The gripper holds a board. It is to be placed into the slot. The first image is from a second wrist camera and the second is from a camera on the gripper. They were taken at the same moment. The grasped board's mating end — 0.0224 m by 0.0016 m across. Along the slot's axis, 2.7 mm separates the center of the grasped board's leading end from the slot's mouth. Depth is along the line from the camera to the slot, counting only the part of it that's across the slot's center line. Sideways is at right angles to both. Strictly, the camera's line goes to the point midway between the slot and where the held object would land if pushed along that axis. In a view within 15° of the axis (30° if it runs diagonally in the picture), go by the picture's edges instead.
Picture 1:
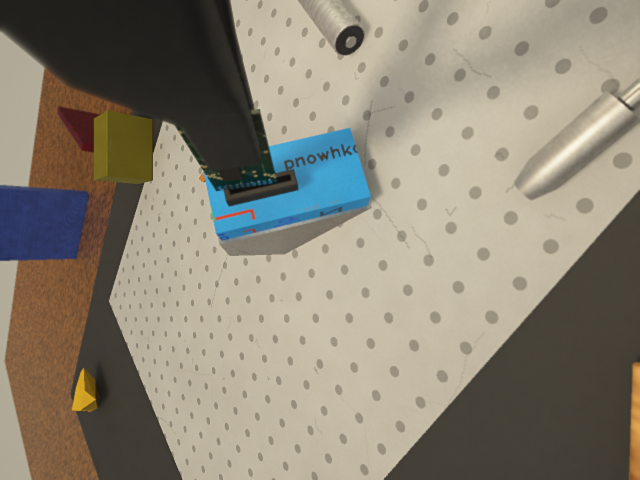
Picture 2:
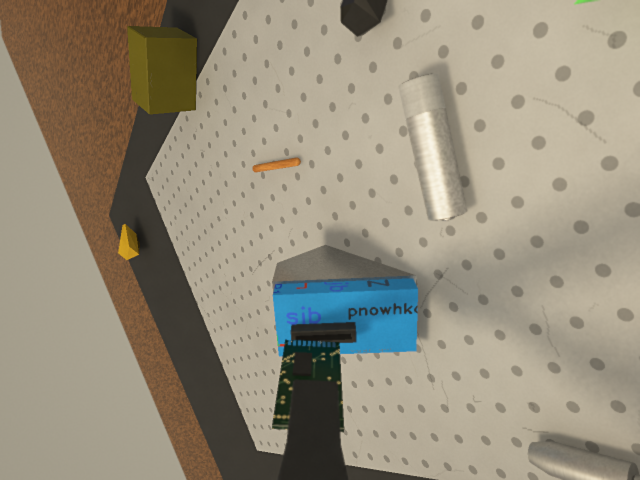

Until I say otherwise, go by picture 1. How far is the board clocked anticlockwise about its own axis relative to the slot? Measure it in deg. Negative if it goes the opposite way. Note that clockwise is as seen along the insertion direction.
-5.7
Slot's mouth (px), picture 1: (260,184)
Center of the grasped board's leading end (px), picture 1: (246,185)
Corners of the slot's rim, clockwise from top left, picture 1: (228,188), (290,174), (291,180), (229,195)
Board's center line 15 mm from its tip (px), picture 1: (239,168)
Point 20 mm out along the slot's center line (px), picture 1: (252,161)
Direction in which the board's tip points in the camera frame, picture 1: [0.00, 0.26, 0.97]
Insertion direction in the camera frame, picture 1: [0.00, 0.26, 0.97]
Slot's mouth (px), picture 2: (323,337)
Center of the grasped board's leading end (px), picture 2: (312,342)
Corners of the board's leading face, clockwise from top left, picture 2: (285,339), (339,341), (339,345), (285,342)
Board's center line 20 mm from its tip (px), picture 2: (310,373)
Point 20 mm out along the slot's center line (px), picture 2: (323,367)
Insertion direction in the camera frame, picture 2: [0.01, -0.34, 0.94]
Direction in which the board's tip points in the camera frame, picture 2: [0.01, -0.34, 0.94]
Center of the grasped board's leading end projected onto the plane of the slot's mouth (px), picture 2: (312,338)
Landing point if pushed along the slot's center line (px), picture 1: (247,188)
